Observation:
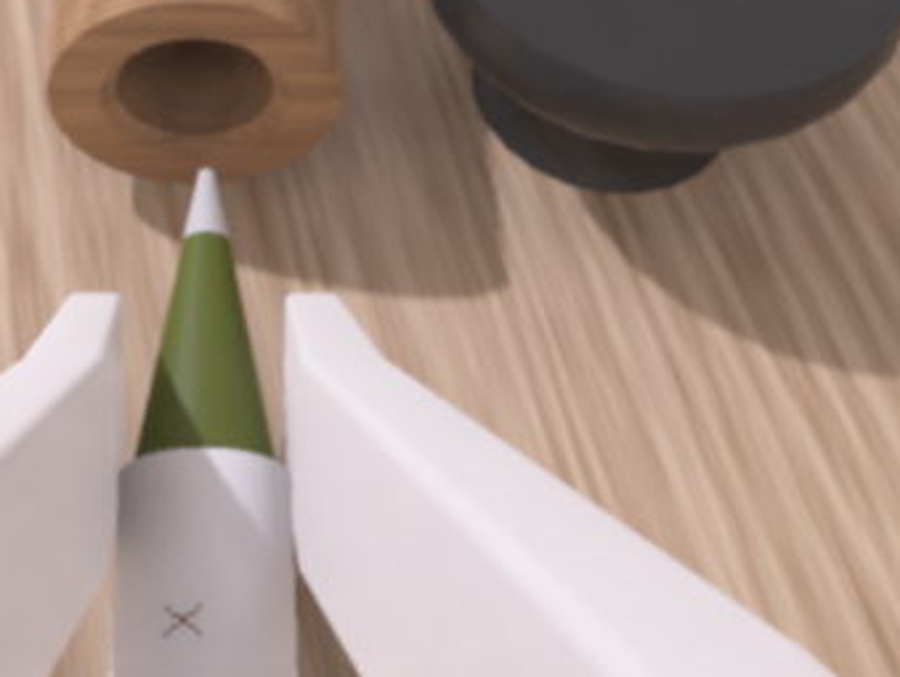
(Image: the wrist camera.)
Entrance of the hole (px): (194, 100)
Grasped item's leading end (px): (207, 173)
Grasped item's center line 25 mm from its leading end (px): (205, 362)
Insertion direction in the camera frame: [0.00, -0.83, 0.56]
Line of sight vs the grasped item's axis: 58°
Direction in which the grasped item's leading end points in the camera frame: [0.01, -0.85, 0.52]
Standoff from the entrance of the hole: 11 mm
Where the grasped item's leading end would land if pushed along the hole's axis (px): (206, 99)
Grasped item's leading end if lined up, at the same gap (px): (194, 174)
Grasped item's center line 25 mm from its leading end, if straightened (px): (207, 357)
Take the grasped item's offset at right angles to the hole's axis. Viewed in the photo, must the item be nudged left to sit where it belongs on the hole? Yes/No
Yes
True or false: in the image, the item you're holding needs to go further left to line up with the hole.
True
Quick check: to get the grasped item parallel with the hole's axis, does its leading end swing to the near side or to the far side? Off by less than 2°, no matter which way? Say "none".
Far side
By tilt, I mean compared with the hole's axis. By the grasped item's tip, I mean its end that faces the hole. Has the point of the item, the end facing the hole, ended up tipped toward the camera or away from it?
Toward the camera
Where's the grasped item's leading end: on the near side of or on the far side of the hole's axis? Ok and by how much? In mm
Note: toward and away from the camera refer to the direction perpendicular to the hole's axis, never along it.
0 mm
